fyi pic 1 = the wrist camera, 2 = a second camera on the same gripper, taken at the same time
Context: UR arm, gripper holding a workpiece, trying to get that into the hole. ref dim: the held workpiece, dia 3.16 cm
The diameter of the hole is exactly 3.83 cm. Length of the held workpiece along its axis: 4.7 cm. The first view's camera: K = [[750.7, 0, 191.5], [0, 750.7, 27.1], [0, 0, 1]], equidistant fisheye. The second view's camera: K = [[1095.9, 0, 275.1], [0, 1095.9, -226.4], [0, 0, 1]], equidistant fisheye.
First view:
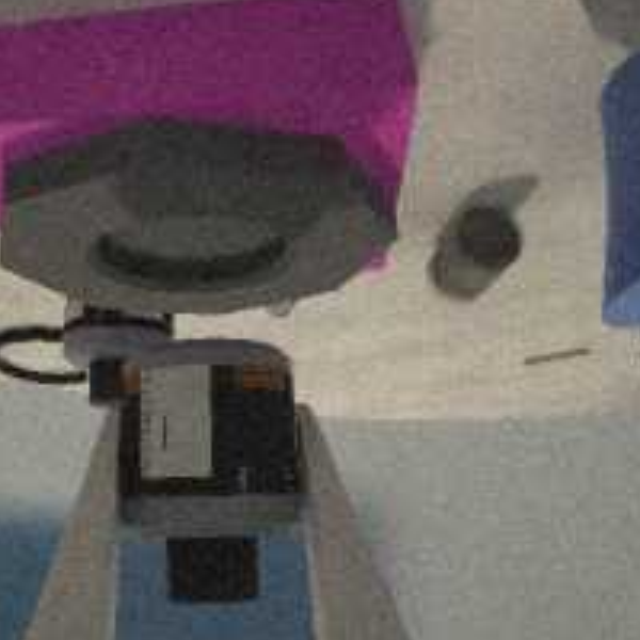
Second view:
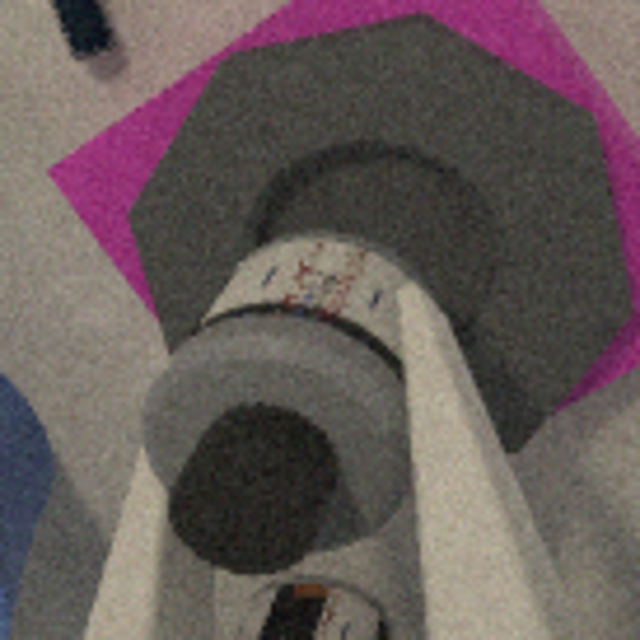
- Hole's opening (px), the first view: [191, 260]
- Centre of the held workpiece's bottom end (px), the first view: [207, 356]
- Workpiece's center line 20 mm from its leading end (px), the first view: [210, 459]
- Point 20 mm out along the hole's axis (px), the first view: [193, 356]
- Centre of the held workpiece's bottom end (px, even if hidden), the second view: [330, 327]
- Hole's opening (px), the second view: [371, 266]
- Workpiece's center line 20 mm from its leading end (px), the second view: [298, 397]
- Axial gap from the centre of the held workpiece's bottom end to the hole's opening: 19.9 mm
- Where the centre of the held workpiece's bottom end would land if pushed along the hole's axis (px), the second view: [355, 270]
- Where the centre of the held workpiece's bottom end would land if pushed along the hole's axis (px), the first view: [205, 260]
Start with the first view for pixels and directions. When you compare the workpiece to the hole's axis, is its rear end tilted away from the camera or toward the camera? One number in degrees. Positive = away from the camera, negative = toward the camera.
0
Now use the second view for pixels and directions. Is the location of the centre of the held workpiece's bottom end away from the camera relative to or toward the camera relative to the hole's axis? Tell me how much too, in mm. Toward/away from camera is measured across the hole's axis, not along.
1.8 mm away
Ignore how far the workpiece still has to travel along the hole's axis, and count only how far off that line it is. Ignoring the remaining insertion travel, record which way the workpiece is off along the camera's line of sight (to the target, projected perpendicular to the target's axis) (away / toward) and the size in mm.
Away, 1.8 mm
